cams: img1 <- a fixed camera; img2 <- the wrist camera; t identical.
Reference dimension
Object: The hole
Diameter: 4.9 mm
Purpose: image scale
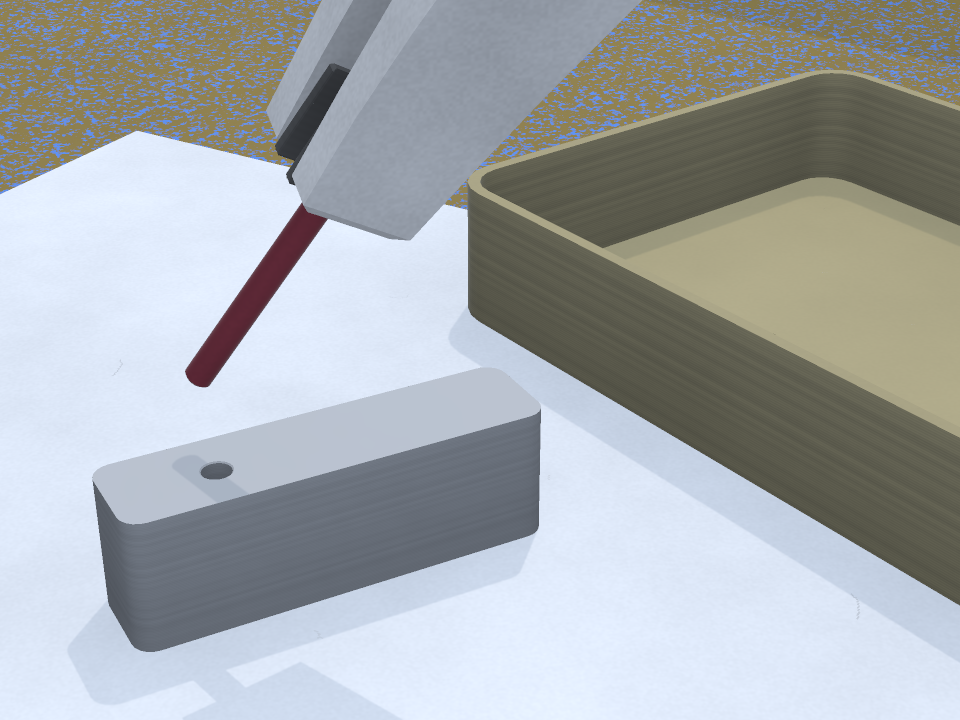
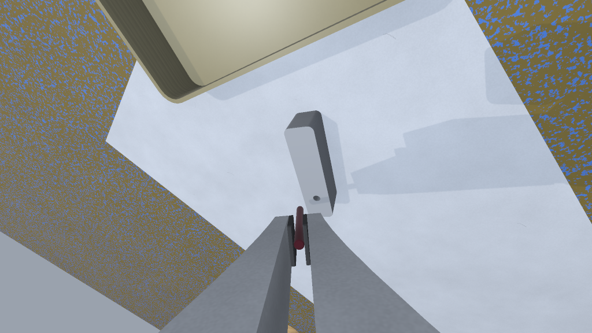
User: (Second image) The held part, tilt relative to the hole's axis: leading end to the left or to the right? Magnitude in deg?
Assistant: left, 6 degrees
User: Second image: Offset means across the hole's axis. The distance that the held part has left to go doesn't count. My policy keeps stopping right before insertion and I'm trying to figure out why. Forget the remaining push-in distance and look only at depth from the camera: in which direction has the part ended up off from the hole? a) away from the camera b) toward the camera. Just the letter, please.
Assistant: a
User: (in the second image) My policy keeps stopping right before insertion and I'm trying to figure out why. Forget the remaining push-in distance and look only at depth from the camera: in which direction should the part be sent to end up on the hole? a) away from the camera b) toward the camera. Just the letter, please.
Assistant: b
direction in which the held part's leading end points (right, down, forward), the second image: [0.02, -0.08, 1.00]
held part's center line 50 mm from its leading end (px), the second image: (299, 239)
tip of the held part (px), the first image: (196, 379)
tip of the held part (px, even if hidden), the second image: (300, 209)
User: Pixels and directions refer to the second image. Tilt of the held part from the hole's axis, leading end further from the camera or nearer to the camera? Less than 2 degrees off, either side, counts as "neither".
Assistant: further
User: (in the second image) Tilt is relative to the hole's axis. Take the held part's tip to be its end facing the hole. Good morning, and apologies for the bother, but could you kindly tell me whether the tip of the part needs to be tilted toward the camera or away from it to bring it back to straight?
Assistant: Toward
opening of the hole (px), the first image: (216, 470)
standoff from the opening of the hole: 11.3 mm
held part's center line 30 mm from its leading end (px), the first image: (295, 237)
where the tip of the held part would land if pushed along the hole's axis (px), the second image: (304, 197)
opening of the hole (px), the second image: (316, 198)
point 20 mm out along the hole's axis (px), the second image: (310, 220)
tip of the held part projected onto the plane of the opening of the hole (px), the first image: (202, 442)
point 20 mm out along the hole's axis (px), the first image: (206, 355)
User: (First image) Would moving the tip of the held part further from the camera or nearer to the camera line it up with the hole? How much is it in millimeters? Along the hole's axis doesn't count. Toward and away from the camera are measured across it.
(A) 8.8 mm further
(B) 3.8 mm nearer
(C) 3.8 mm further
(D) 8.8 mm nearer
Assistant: D
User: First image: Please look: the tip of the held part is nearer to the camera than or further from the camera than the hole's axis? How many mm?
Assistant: further, 8.8 mm
